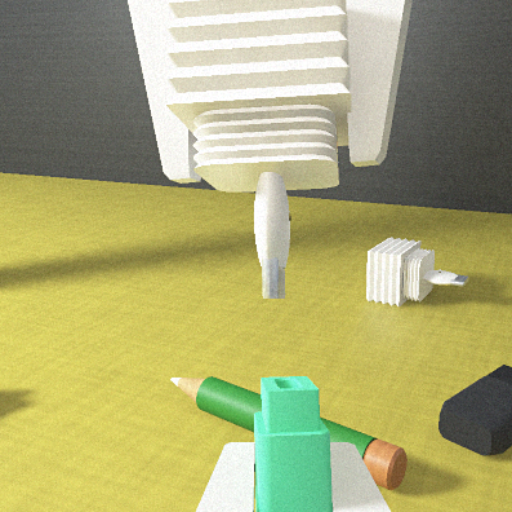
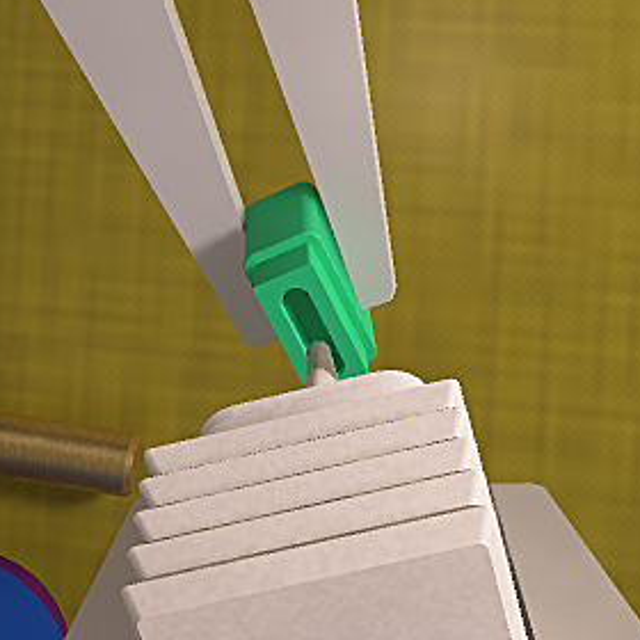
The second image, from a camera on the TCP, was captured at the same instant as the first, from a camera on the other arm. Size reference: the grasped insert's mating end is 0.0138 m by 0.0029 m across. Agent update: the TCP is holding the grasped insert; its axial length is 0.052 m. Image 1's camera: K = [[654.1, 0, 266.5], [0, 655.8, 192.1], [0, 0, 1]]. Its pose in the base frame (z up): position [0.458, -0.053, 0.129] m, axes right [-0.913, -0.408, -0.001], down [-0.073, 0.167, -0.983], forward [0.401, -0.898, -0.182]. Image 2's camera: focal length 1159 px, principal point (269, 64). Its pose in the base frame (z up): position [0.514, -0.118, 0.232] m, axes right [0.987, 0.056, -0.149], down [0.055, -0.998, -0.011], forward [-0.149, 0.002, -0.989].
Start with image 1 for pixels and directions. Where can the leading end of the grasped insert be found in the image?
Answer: (274, 298)
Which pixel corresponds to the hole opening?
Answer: (287, 383)
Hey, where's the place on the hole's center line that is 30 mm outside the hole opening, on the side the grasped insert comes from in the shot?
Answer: (282, 215)
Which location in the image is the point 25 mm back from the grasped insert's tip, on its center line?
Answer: (271, 162)
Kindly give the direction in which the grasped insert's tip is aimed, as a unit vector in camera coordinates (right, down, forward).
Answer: [0.02, 0.99, -0.16]
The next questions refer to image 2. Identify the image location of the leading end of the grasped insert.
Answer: (329, 386)
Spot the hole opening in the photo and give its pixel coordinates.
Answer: (312, 334)
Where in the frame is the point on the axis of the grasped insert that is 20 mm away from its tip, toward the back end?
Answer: (338, 492)
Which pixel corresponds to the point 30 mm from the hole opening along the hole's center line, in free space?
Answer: (322, 474)
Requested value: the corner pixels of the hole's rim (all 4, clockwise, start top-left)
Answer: (278, 297), (302, 286), (345, 371), (322, 380)
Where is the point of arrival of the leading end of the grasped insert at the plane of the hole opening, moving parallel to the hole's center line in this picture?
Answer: (323, 325)
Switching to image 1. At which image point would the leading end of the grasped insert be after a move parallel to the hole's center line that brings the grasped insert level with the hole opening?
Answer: (276, 383)
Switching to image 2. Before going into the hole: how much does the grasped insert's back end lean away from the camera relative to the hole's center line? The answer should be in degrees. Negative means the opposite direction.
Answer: 0
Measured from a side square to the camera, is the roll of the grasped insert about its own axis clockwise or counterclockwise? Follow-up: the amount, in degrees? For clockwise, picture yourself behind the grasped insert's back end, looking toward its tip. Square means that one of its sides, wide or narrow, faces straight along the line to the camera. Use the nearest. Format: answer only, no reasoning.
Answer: 10 deg counterclockwise
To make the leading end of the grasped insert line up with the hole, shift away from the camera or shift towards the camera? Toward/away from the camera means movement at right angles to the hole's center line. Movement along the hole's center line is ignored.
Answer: away
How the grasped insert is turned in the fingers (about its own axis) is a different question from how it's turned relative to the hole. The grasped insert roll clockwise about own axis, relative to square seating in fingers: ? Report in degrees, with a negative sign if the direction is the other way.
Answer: -13
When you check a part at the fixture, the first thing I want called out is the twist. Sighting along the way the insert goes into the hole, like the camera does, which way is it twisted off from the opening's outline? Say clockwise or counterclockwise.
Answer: clockwise
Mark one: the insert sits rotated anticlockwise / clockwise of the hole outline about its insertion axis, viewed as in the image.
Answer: clockwise
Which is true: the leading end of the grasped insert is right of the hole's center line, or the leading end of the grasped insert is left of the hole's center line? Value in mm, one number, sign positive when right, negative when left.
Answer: 2
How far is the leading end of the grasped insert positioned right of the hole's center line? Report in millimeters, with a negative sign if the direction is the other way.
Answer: 2
